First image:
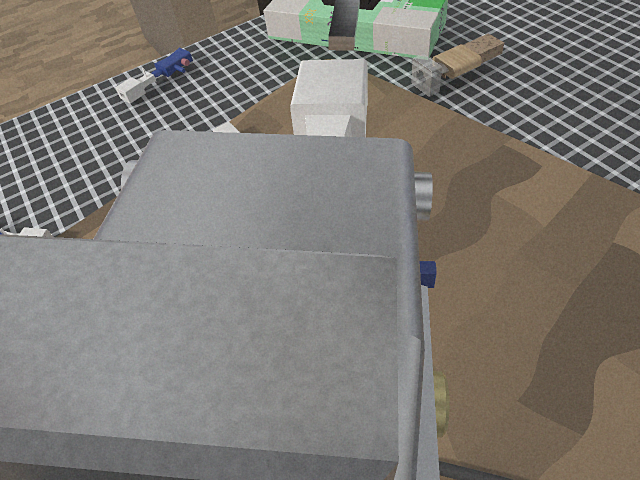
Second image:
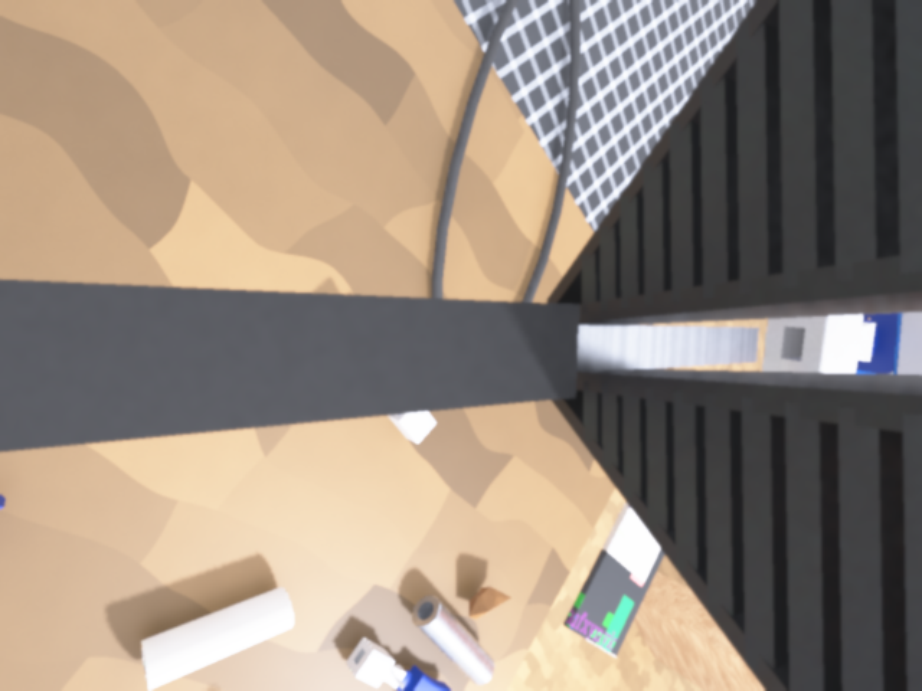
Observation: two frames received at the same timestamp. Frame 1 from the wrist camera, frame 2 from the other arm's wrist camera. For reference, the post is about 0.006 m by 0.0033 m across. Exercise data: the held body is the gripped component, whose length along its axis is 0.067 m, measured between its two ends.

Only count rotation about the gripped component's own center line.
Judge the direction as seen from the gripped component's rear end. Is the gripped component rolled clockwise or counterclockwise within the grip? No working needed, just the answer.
Counterclockwise
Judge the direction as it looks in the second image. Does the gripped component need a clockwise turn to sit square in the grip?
No
